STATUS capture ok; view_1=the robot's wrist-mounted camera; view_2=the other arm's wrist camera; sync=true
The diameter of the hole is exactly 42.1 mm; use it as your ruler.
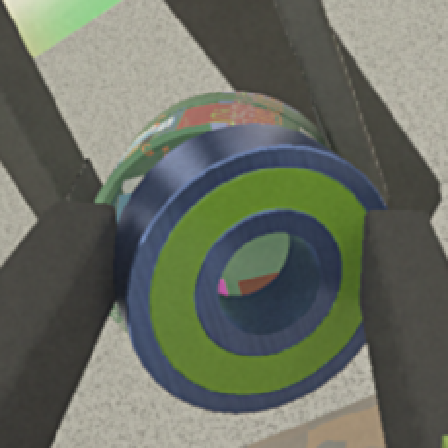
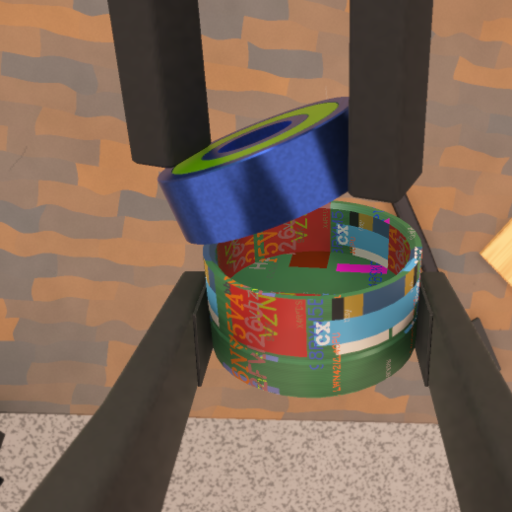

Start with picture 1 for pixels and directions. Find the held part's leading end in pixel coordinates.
(243, 249)
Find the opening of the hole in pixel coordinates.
(222, 251)
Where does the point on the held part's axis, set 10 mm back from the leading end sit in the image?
(264, 276)
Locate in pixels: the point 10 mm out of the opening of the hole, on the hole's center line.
(217, 278)
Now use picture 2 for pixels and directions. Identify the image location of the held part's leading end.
(279, 196)
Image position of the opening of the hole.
(312, 243)
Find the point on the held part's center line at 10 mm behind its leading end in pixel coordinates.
(260, 150)
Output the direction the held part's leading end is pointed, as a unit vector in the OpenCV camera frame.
[0.35, 0.86, 0.36]
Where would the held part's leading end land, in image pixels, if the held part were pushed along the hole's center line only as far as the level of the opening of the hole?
(282, 252)
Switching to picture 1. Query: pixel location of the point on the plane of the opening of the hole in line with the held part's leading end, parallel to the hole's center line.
(247, 218)
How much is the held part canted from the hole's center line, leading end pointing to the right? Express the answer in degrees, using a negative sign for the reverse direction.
-21
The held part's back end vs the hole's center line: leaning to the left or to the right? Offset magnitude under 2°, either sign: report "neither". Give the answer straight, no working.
Right
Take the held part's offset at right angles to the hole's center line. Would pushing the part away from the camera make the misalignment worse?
No
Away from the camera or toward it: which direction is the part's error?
Toward the camera.
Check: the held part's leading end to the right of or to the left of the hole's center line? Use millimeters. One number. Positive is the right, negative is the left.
+3.3
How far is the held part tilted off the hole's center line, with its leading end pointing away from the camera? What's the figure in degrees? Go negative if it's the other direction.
+4
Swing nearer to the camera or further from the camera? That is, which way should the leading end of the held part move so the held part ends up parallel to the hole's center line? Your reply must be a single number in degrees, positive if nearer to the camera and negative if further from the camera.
+4
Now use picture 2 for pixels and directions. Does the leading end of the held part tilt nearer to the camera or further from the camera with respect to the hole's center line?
Nearer
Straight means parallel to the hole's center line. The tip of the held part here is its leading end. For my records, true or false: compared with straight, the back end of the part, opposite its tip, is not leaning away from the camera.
False
